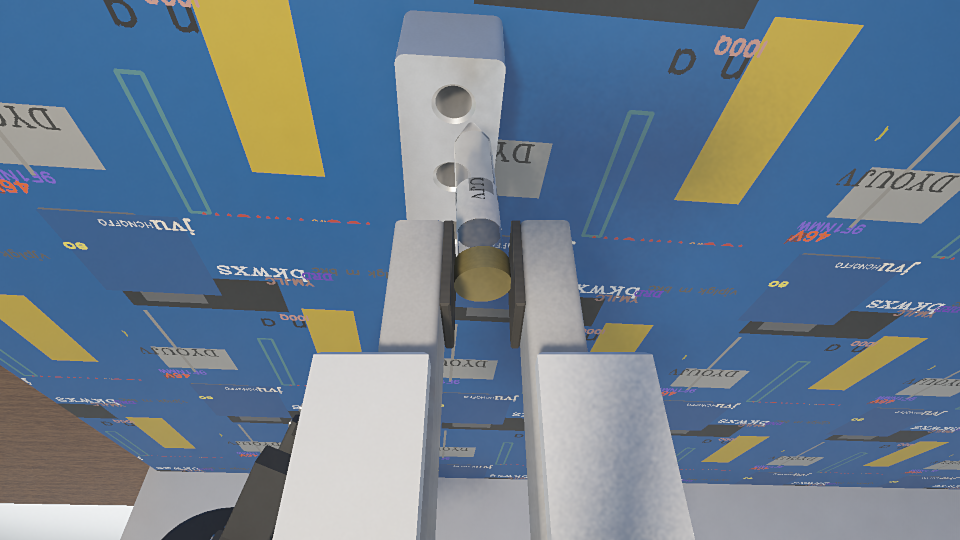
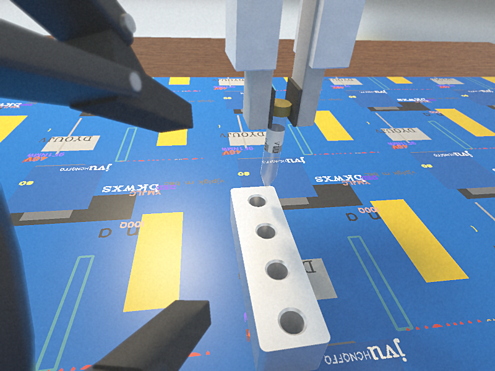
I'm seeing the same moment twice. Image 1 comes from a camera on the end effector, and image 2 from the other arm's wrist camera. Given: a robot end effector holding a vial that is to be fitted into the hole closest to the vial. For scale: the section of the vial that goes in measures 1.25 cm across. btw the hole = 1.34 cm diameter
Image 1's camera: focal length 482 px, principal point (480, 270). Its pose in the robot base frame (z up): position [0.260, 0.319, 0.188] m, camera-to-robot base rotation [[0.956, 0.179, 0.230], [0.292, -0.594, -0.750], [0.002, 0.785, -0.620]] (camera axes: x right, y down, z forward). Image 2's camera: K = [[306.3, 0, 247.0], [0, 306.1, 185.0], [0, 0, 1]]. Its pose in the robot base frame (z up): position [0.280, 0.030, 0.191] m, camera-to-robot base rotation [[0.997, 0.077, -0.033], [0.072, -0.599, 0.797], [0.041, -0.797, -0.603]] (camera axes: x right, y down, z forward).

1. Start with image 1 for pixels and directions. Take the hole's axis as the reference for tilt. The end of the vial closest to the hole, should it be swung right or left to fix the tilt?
It should be swung right.

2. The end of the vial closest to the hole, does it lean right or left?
It leans left.

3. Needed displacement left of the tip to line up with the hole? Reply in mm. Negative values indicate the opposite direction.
+6.5
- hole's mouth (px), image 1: (453, 104)
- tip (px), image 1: (471, 126)
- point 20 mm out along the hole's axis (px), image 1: (451, 138)
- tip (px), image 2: (266, 186)
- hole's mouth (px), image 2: (257, 200)
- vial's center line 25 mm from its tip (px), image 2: (270, 159)
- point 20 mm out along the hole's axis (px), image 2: (259, 180)
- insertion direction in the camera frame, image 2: [-0.04, 0.80, 0.60]
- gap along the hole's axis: 13.3 mm
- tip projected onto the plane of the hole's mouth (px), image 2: (265, 199)
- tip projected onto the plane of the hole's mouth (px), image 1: (471, 104)
